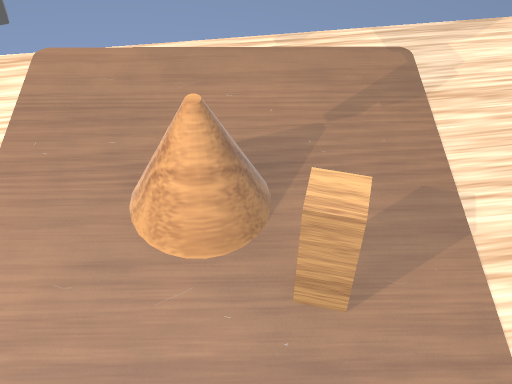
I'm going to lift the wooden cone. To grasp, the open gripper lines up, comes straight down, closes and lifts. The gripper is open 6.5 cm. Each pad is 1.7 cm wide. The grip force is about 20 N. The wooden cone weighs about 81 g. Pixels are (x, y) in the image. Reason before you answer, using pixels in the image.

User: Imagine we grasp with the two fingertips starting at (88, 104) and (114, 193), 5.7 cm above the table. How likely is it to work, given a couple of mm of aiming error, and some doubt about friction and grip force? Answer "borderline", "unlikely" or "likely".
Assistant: Way in: clear.
Between the pads: nothing. They close 2.6 cm to the side of it.
Answer: unlikely
